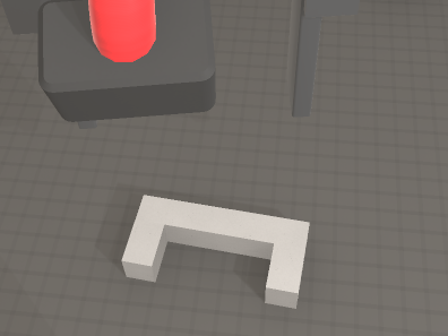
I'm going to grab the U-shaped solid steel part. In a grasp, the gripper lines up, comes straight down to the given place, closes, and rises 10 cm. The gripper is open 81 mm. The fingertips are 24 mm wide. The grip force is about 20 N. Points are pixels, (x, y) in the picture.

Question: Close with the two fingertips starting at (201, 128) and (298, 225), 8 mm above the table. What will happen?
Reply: A finger hits the U-shaped solid steel part on the way in.
